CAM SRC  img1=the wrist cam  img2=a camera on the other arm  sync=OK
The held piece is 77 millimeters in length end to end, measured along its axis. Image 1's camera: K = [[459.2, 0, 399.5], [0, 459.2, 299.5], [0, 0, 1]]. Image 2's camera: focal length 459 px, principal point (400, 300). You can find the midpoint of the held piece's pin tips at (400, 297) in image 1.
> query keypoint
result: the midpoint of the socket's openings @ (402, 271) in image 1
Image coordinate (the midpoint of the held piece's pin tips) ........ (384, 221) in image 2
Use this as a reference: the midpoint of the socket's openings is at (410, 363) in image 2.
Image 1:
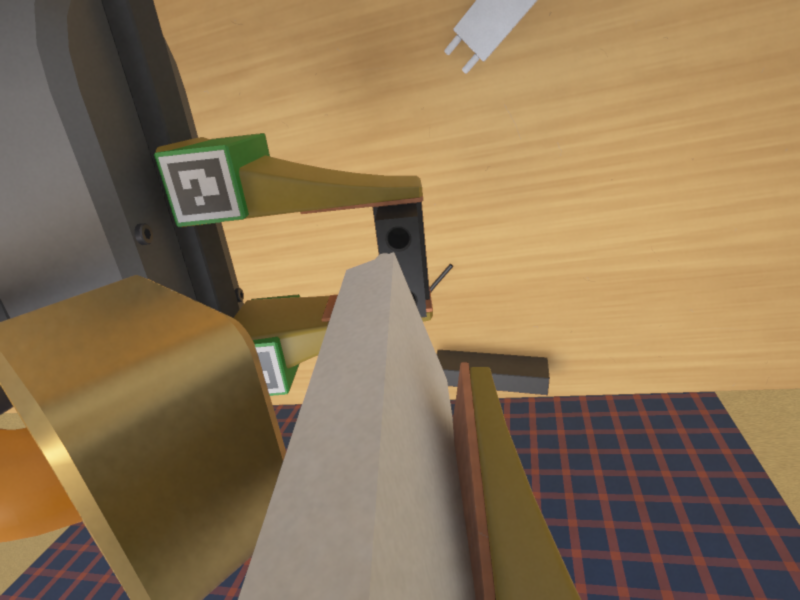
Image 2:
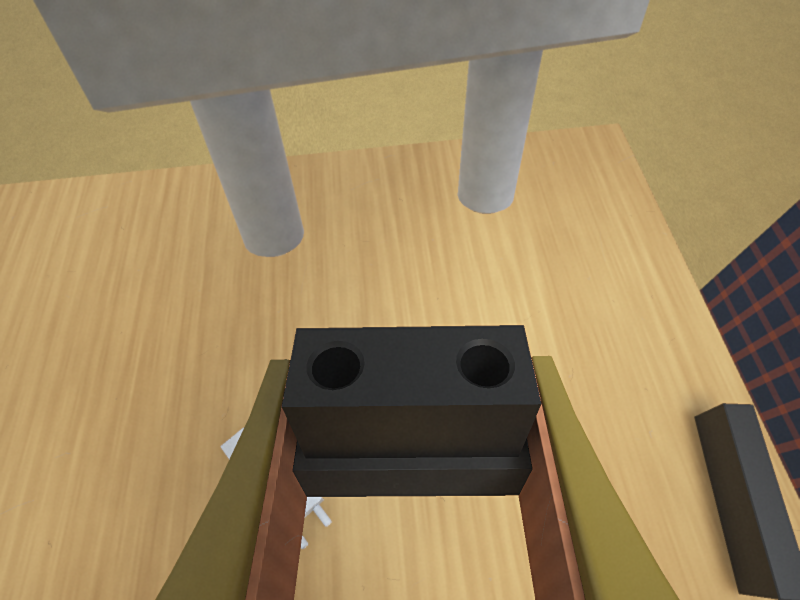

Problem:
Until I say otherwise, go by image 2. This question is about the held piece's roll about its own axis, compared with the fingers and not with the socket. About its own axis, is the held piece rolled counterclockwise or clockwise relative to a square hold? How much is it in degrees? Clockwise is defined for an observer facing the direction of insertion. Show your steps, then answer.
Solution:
Across its tip, its midline runs from (247, 247) to (509, 196)
Square in the fingers, that would run from (253, 216) to (520, 226)
So it's rolled about 20° counterclockwise
So: counterclockwise, 20°

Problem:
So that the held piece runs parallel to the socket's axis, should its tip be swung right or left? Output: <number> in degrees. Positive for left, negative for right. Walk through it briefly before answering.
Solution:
Tip at (384, 221)
10 mm back along its center line: (375, 91)
If it were straight, that would be at (375, 91)
The difference has a component of 0.0 px right
At about 16.56 px/mm, that's 0.0 / 16.56 = 0.0 mm
Its rear end leans asin(0.0 / 10) = 0° that way
So: 0

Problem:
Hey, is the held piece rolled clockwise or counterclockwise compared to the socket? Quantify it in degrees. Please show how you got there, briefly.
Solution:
Across its tip, its midline runs from (247, 247) to (509, 196)
Matched to the socket, that would run from (250, 223) to (519, 218)
So it's rolled about 15° counterclockwise
So: counterclockwise, 15°

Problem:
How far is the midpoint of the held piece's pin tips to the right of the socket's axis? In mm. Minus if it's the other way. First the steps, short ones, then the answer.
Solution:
Tip at (384, 221), socket at (410, 363)
Gap along the axis ≈ 20.2 mm
Pushed straight in, it lands at (393, 364)
Its miss has a component of 16.7 px left
Scale that way ≈ 9.07 px/mm
Offset = 16.7 / 9.07 = 1.8 mm
So: -1.8

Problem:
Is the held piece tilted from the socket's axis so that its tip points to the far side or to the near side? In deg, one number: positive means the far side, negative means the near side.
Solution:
0
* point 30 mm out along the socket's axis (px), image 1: (400, 328)
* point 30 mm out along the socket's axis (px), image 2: (405, 93)
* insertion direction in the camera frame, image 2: [0.03, 0.65, 0.76]
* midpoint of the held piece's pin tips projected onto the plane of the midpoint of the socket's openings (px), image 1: (401, 264)
